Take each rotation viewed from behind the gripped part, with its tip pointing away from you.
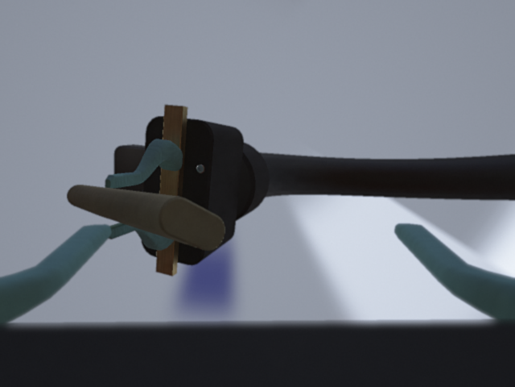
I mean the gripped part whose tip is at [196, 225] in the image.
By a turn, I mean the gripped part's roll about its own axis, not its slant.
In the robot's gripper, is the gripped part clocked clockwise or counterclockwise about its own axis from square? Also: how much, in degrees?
Counterclockwise, 28°
